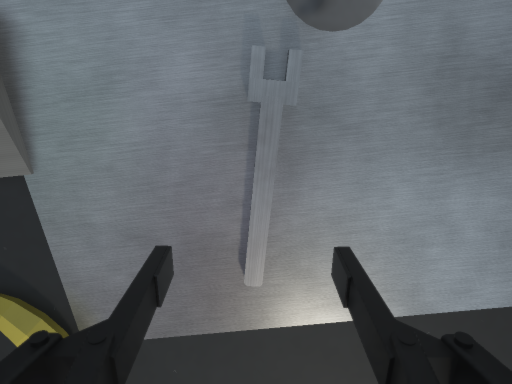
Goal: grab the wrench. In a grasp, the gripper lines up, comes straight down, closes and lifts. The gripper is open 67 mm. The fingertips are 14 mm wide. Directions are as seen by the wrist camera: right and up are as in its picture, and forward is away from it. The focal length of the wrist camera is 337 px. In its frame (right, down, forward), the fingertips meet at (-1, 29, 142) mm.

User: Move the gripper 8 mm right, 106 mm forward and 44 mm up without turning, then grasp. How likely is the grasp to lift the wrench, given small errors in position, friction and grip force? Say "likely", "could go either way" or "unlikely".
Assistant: could go either way

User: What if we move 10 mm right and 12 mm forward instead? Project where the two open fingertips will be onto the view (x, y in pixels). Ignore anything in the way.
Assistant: (202, 254) and (348, 255)

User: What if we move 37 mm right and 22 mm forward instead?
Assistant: (260, 250) and (397, 251)

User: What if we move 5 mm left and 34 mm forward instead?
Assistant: (178, 246) and (307, 247)

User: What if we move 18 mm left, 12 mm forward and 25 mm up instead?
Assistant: (139, 199) and (286, 200)

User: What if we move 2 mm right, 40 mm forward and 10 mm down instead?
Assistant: (195, 264) and (320, 265)

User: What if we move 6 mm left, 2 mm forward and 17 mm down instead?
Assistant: (160, 299) and (317, 299)

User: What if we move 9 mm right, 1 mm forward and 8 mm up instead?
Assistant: (194, 241) and (352, 242)

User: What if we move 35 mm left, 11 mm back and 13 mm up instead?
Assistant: (75, 231) and (249, 232)
